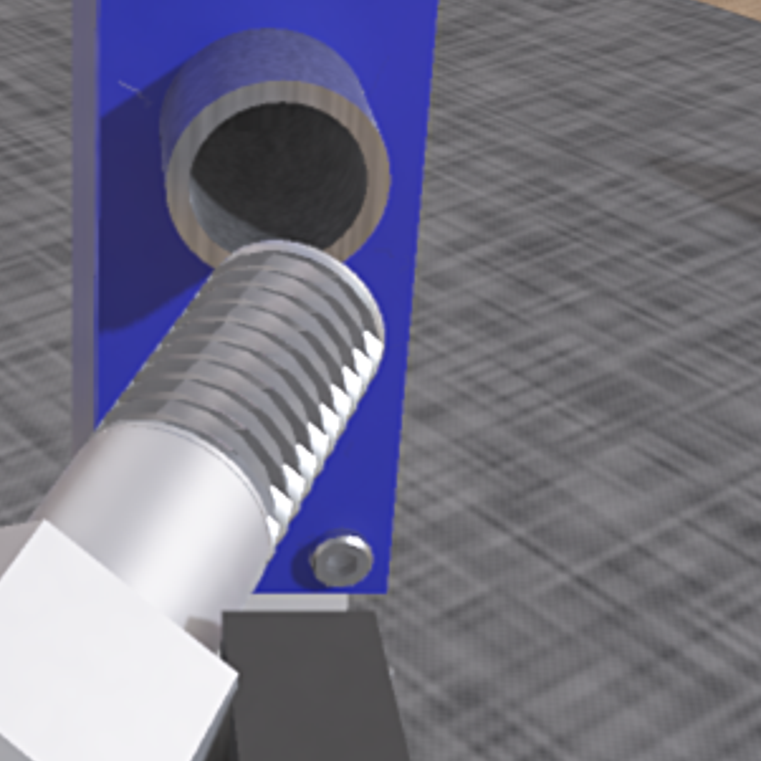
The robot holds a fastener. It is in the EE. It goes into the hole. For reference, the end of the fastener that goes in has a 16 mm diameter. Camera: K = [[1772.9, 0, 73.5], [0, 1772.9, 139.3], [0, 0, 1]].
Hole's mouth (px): (278, 184)
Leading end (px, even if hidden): (296, 318)
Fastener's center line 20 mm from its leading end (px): (202, 462)
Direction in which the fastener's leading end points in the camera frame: [0.45, -0.46, 0.77]
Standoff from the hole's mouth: 17 mm
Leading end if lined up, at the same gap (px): (299, 269)
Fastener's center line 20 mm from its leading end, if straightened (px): (328, 453)
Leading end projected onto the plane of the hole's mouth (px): (275, 229)

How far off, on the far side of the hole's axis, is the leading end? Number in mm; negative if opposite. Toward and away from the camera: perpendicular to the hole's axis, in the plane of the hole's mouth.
4

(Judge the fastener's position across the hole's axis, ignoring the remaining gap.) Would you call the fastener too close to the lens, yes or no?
No
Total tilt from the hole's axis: 27.4°
